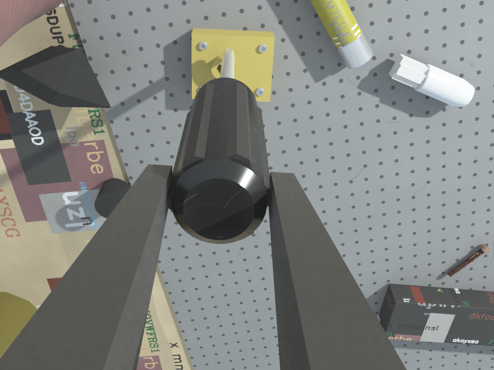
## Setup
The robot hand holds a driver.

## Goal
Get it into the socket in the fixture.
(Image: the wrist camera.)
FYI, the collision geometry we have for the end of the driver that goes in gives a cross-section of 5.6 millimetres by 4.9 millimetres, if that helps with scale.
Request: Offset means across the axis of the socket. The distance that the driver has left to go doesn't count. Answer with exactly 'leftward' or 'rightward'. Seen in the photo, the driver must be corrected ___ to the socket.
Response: leftward
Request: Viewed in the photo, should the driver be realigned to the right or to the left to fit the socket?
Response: Left
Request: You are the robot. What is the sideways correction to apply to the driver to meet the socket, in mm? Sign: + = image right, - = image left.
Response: -2.6 mm
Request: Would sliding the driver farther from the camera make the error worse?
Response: No
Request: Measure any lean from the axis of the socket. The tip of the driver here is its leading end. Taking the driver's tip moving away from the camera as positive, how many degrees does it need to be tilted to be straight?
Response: -3°
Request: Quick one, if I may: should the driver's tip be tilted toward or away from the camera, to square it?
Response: Toward
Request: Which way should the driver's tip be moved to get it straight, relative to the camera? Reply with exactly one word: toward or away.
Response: toward
